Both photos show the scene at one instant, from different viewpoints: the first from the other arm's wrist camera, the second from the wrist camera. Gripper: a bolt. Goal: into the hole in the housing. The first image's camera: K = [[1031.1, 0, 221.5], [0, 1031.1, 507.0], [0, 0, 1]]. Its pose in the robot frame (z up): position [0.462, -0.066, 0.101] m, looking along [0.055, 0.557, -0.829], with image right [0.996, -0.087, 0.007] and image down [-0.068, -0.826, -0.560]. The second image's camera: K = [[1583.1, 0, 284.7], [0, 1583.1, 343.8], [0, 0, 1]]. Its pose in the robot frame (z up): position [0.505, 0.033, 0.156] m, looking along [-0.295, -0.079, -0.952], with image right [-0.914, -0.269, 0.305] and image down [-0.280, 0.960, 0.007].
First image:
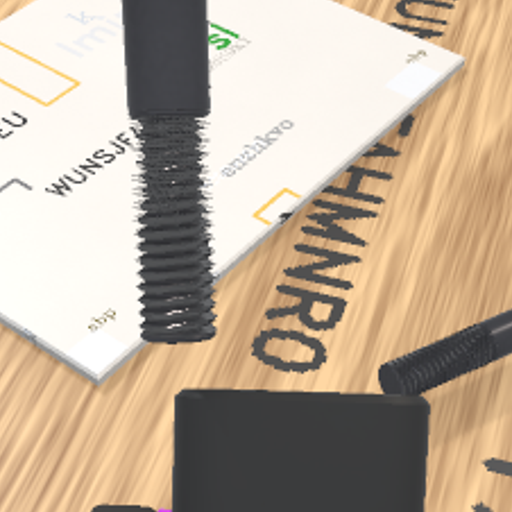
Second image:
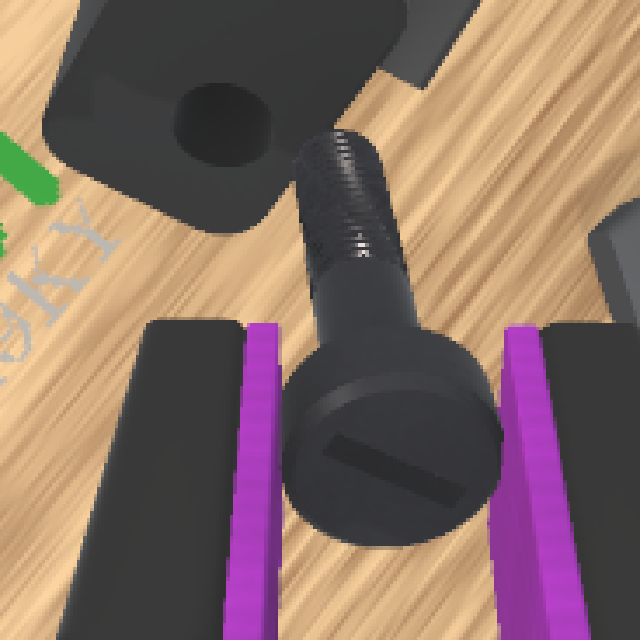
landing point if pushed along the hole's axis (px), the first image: [177, 387]
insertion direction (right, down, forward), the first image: [-0.03, 0.99, 0.12]
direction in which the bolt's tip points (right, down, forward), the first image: [0.03, 0.94, 0.33]
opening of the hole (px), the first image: [268, 390]
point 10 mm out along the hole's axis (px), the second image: [209, 196]
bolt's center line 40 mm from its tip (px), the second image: [392, 455]
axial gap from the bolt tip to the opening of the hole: 5.0 mm

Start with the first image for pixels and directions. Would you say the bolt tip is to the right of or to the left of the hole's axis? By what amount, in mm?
left, 9.4 mm

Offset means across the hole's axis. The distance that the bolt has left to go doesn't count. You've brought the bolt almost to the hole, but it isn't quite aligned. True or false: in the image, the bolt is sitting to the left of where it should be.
True
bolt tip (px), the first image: [178, 337]
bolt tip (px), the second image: [336, 167]
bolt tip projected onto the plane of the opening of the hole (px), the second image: [340, 132]
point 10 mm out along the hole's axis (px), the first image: [271, 294]

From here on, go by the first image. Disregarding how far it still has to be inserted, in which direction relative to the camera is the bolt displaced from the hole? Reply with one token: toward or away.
toward
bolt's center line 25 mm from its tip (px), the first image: [167, 67]

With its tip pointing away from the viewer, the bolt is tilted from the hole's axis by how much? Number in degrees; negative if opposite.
+13

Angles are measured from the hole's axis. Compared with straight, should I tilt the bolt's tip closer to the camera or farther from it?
Closer to the camera.
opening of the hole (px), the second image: [223, 126]

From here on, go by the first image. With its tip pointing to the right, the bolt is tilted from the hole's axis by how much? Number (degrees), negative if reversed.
+3

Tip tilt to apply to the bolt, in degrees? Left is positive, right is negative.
+3°
